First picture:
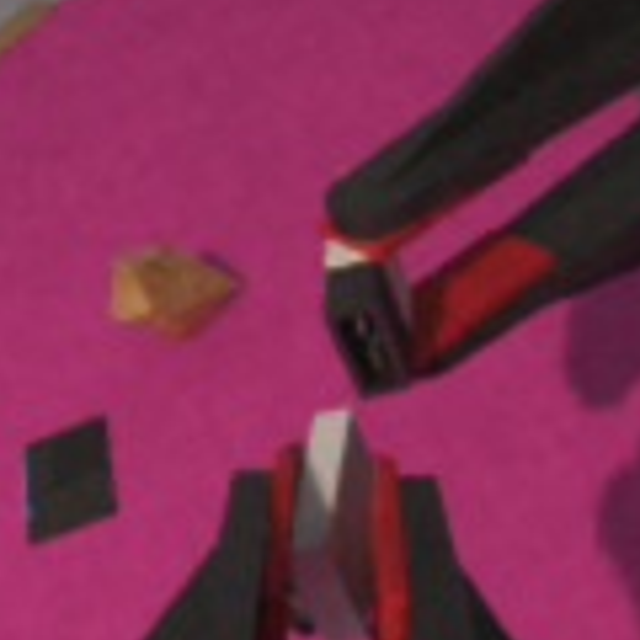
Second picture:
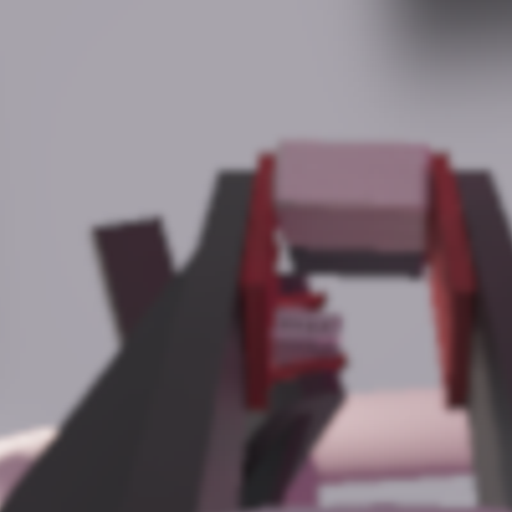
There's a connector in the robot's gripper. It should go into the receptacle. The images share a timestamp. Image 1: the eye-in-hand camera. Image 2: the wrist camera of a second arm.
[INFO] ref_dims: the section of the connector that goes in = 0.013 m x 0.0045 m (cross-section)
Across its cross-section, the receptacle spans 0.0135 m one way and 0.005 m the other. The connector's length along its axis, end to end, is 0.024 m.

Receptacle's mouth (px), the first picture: (368, 352)
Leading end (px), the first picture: (350, 452)
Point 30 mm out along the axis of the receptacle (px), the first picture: (362, 511)
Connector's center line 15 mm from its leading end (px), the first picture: (335, 541)
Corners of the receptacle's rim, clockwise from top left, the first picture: (335, 320), (369, 312), (400, 383), (366, 391)
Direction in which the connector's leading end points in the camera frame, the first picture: [0.18, -0.68, 0.71]
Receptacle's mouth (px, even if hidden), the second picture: (358, 247)
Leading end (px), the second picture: (298, 324)
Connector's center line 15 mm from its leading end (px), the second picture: (296, 345)
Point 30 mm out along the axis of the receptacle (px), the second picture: (365, 315)
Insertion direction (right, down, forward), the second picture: [-0.11, -0.39, -0.92]
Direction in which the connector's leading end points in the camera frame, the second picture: [-0.02, -0.33, -0.94]
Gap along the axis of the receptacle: 30 mm
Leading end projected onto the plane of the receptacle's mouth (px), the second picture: (279, 259)
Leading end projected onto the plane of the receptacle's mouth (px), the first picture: (358, 295)
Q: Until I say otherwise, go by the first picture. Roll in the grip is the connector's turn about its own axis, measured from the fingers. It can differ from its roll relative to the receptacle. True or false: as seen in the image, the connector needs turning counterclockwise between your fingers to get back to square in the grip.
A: False
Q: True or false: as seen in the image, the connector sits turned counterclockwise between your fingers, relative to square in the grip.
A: True
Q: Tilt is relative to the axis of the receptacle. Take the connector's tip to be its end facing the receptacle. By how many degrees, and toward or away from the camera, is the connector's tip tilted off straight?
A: 4 degrees, away from the camera.
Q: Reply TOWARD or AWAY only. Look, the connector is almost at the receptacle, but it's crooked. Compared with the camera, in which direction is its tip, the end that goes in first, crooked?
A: AWAY
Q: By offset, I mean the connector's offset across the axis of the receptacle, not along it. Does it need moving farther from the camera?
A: Yes.
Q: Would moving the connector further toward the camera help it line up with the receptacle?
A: No
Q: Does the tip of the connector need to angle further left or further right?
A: Further left
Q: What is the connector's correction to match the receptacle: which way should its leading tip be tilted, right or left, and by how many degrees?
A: Left, 5 degrees
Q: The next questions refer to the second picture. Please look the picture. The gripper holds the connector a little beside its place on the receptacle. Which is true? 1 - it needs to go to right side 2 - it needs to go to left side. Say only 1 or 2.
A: 1
